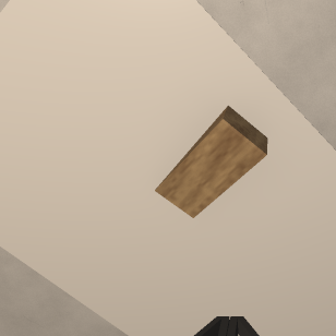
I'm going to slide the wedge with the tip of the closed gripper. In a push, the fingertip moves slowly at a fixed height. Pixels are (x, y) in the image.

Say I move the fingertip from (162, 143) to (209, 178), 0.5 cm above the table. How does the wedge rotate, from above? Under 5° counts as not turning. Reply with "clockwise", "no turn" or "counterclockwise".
counterclockwise
